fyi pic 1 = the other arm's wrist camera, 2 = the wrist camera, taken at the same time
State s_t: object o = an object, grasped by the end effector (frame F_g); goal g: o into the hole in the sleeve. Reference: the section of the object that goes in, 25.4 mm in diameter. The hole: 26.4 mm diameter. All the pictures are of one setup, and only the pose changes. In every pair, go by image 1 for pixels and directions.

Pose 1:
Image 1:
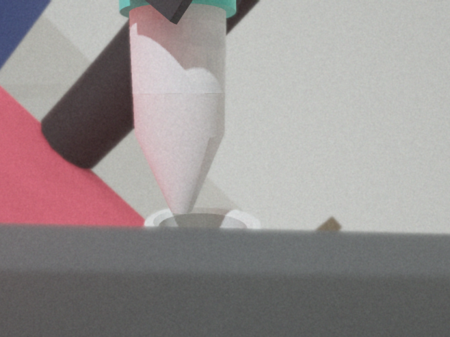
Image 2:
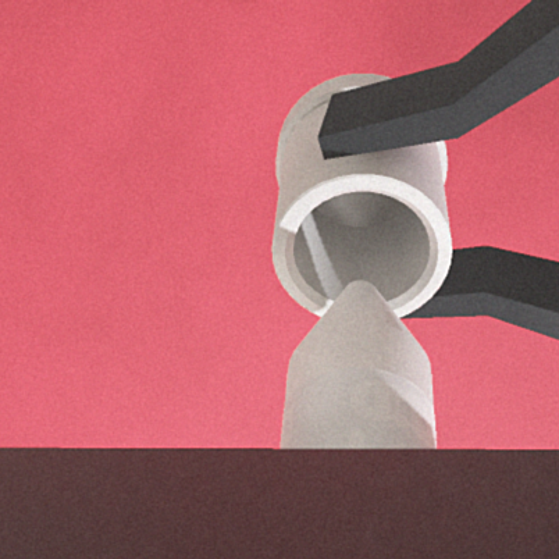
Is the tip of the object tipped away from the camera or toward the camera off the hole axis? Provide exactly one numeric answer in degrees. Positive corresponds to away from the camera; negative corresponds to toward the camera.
-1.0
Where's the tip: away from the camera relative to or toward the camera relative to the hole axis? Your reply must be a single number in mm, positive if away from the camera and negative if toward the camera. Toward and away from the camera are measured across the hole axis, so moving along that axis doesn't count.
2
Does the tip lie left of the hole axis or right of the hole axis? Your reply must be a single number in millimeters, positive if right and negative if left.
-6

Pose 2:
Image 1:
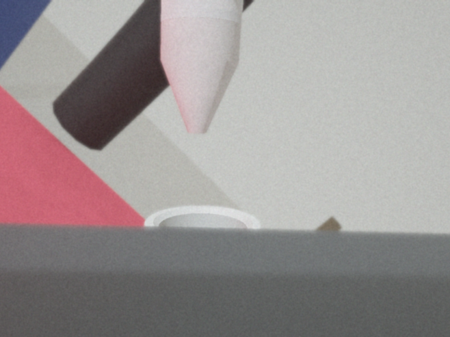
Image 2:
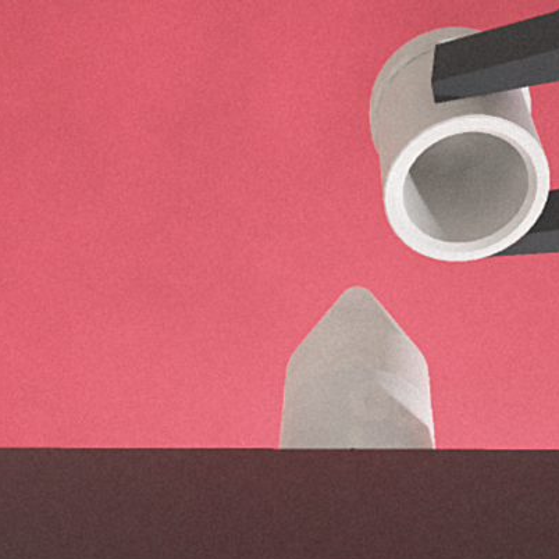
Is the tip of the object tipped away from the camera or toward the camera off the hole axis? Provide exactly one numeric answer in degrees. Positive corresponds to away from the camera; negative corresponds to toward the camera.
-1.4
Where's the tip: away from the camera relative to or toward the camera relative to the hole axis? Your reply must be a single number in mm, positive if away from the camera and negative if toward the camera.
25
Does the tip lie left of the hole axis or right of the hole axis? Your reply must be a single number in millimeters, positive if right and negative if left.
-2

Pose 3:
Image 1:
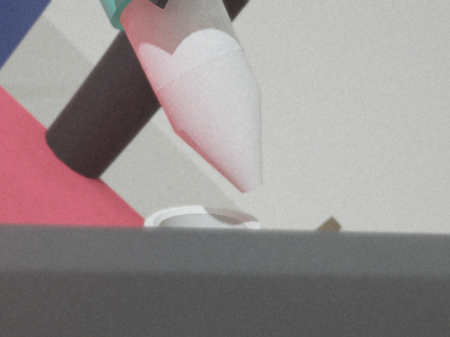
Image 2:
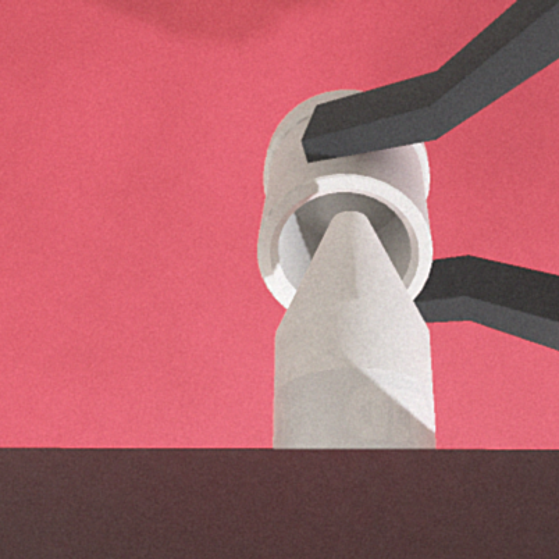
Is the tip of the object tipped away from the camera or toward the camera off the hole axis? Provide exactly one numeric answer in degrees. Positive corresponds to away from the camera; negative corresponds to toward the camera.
-4.0
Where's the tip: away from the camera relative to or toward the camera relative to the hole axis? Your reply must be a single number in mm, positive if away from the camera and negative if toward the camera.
-4
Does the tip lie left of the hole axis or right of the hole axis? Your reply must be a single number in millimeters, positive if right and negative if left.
14

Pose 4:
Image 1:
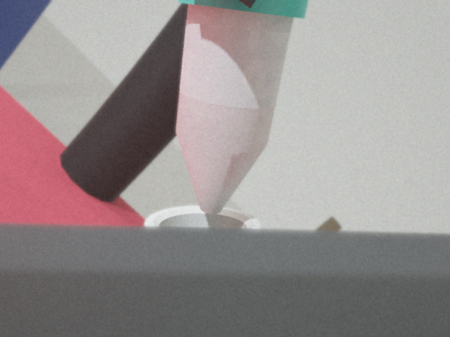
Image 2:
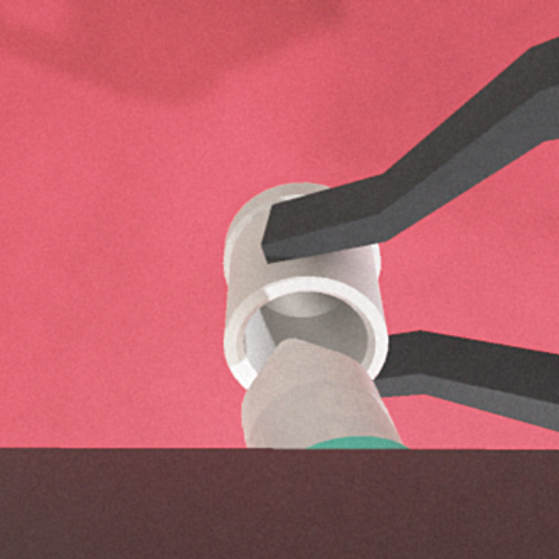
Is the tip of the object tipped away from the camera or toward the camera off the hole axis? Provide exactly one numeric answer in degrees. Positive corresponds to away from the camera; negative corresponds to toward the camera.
10.2
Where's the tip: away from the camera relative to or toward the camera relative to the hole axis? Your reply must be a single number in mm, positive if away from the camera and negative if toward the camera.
3
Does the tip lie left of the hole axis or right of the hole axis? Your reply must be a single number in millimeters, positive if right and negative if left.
2
